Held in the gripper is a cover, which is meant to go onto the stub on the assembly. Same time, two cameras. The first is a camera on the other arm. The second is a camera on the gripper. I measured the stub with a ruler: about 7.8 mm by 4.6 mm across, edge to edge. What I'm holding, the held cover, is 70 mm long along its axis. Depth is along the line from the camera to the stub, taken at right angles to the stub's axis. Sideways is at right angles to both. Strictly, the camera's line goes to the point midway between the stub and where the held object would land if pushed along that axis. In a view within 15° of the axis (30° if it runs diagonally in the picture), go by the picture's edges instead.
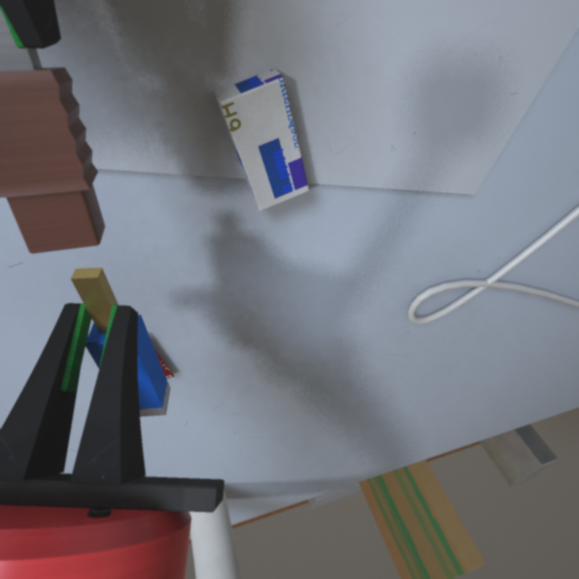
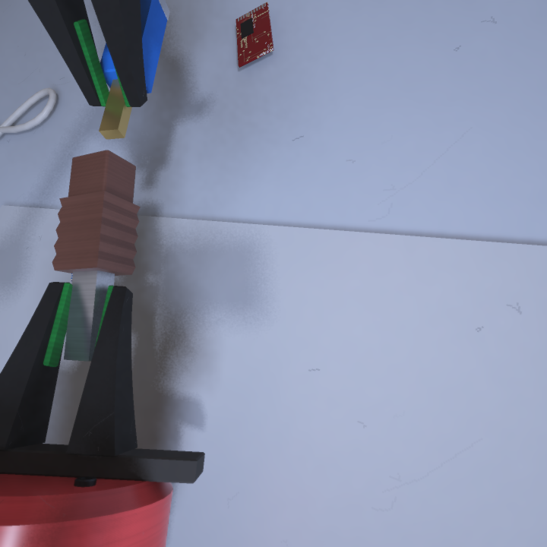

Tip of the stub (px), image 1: (86, 272)
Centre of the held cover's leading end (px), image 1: (70, 239)
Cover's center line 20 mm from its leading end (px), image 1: (43, 165)
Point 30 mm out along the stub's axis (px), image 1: (41, 179)
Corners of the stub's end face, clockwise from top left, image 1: (75, 268), (102, 267), (97, 277), (70, 278)
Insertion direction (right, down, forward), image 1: [0.00, 0.72, 0.69]
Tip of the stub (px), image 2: (111, 134)
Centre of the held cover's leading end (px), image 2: (105, 161)
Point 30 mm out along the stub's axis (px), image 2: (93, 204)
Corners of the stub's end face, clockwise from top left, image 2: (98, 131), (117, 129), (124, 138), (106, 139)
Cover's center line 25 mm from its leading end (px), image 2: (98, 229)
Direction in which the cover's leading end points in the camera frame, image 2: [0.02, -0.99, 0.16]
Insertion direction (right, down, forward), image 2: [0.05, -0.94, 0.34]
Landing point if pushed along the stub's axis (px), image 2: (112, 134)
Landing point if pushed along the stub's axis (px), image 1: (86, 272)
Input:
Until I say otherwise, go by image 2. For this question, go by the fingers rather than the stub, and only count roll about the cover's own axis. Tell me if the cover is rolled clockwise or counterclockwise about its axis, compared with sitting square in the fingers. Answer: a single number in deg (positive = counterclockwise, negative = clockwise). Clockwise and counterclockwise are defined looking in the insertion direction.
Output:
24
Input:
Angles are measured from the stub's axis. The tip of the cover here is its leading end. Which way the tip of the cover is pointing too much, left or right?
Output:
It points too much to the left.
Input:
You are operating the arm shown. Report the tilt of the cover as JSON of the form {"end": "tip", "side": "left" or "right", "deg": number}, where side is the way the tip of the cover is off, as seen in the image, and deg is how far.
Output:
{"end": "tip", "side": "left", "deg": 7}
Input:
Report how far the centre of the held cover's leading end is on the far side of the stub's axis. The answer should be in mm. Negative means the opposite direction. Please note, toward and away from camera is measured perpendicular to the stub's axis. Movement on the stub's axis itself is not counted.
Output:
0.0
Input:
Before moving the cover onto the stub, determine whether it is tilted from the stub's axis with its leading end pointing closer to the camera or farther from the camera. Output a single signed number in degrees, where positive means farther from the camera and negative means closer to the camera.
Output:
-8
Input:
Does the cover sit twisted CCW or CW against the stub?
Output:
It sits twisted 12° CCW.
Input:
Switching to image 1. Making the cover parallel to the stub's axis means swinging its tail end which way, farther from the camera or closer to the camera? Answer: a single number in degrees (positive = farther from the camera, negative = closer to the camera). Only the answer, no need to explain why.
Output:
-10
